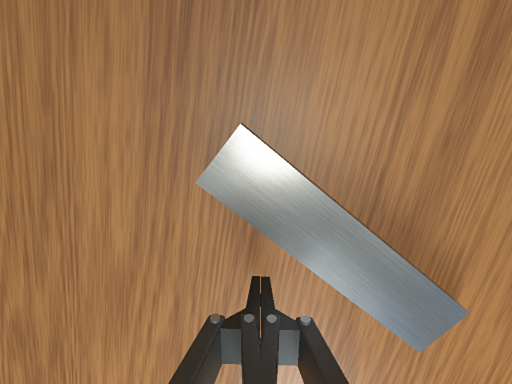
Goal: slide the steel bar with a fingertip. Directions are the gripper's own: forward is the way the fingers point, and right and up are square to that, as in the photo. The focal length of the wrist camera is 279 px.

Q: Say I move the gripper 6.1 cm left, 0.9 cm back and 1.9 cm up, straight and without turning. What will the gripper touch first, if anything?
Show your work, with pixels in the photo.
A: Path of the gripper's tip: (260, 290) to (147, 269)
Height above the table: 0.7 cm to 1.7 cm
Nothing is in the way.
Answer: Nothing

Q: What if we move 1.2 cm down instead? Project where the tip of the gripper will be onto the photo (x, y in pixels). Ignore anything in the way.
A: (260, 307)

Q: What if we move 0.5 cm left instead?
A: (252, 290)
